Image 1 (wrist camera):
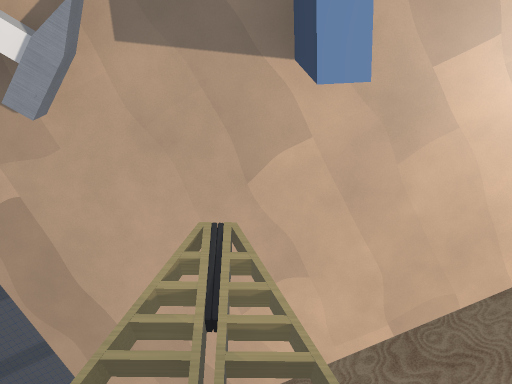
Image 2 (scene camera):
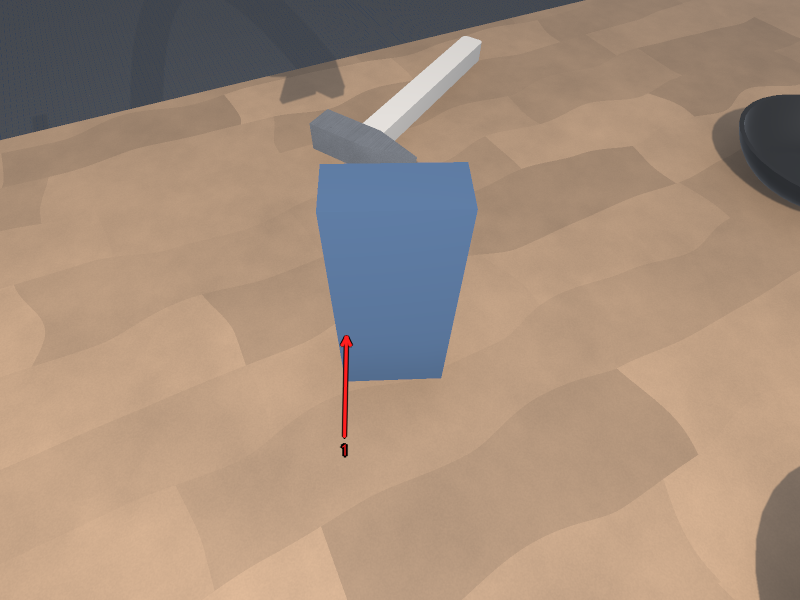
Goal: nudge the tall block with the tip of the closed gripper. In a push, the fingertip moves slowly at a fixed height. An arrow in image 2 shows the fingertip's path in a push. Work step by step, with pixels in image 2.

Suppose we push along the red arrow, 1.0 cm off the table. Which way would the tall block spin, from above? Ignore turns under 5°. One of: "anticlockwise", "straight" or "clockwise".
Center of mass: (393, 294)
Path: (344, 436) to (346, 337)
Looking along the push, its line passes 2.3 cm left of the center of mass.
Pushing on the left turns it clockwise.
Answer: clockwise
